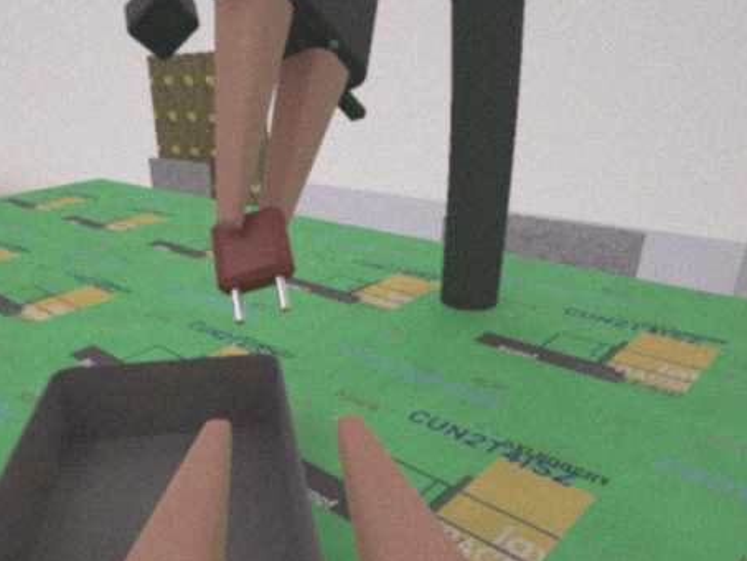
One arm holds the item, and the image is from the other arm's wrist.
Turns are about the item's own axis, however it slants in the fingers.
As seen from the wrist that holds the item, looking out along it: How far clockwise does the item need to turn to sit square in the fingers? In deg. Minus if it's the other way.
22
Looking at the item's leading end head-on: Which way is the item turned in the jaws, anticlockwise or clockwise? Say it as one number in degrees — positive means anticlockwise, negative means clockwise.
-22
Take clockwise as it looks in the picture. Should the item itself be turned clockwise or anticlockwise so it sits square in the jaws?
Anticlockwise
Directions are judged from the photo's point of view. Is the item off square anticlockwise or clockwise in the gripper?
Clockwise
